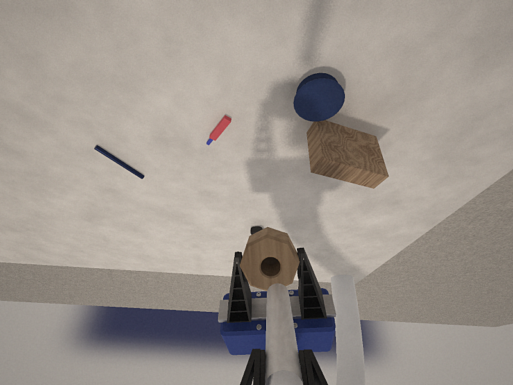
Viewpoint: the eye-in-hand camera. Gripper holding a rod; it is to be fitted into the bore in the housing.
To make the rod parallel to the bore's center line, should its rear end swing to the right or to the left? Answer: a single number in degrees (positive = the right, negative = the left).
-1
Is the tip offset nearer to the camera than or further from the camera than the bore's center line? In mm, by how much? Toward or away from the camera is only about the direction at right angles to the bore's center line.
further, 5 mm
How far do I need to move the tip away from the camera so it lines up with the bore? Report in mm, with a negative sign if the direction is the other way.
-5
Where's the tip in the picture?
(277, 294)
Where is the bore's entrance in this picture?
(270, 267)
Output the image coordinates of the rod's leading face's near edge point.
(277, 283)
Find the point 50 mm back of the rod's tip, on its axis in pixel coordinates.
(281, 346)
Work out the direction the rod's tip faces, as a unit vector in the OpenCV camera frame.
[0.05, -0.08, 1.00]
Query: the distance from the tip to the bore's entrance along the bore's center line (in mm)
30 mm
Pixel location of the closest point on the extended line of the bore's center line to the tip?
(270, 285)
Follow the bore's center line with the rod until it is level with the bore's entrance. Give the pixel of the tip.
(277, 274)
